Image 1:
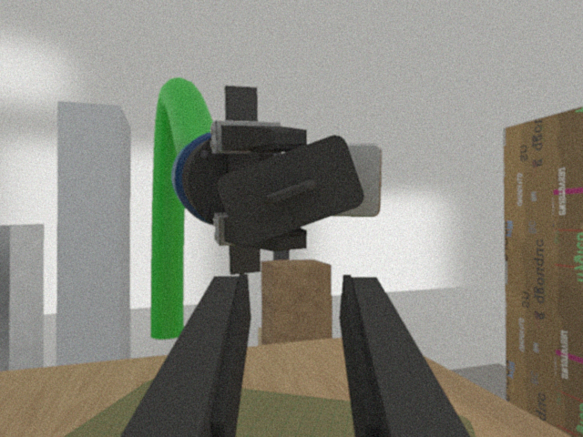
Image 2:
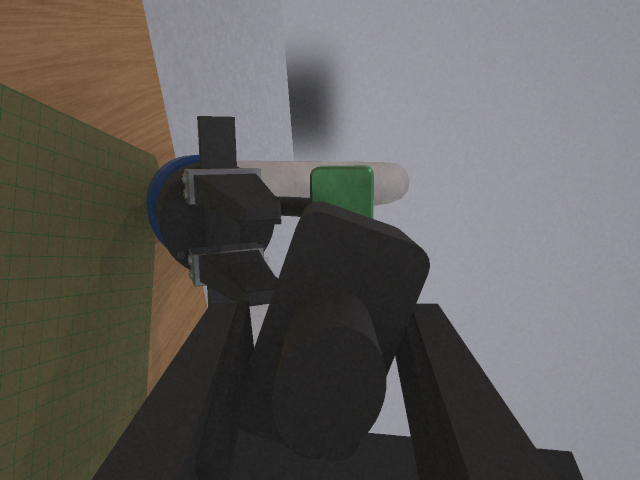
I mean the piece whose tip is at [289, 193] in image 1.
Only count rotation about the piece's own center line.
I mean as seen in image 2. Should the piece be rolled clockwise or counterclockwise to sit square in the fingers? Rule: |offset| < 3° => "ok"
counterclockwise
